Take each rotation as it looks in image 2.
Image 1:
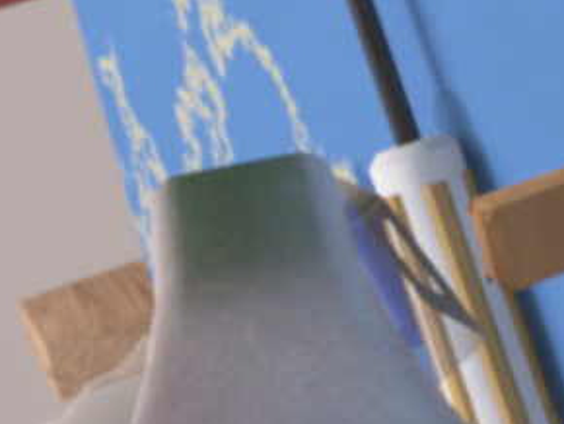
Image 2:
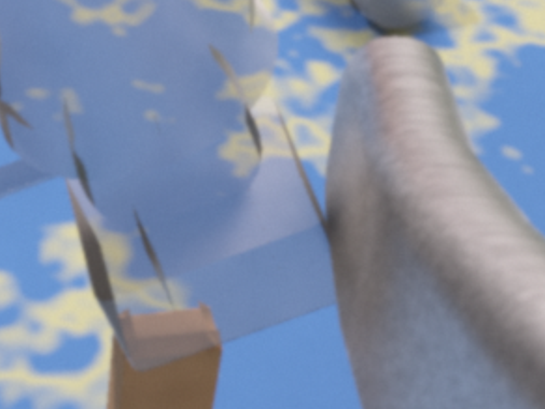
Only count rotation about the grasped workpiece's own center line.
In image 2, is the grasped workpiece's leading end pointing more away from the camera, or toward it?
Away
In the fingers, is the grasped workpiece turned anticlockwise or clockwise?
Anticlockwise
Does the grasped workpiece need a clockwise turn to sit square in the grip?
Yes
